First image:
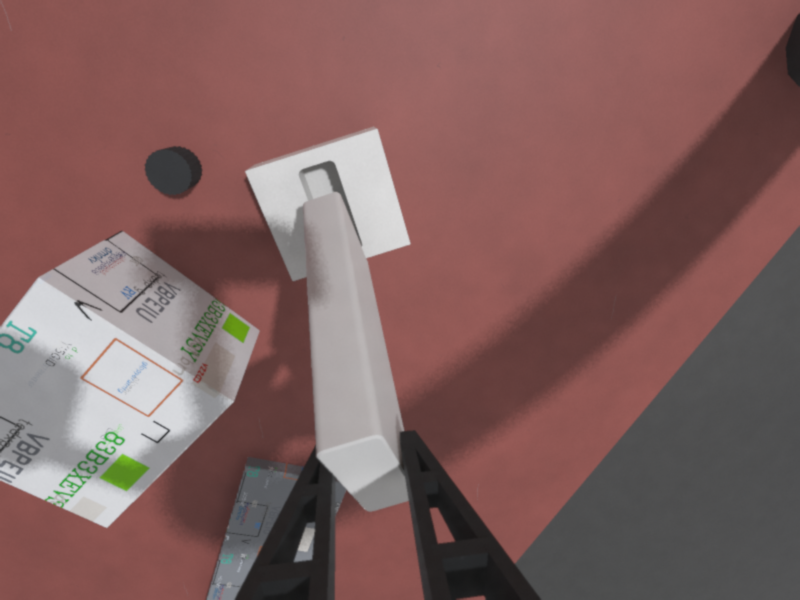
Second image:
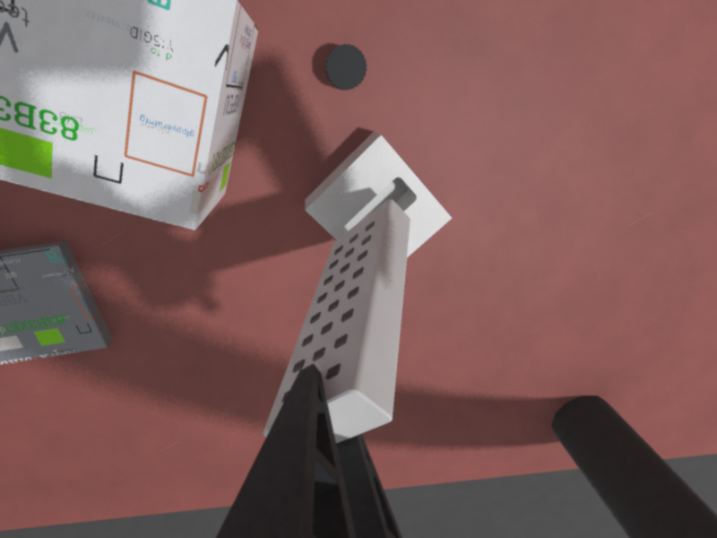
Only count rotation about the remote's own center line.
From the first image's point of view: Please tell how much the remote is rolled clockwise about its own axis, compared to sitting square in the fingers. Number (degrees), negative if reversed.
-15

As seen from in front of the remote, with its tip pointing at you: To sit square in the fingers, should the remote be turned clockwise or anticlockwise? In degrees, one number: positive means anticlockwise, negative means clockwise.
15

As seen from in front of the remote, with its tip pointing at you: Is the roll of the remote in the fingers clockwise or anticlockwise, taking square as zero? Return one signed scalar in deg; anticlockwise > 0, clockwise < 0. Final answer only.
-15
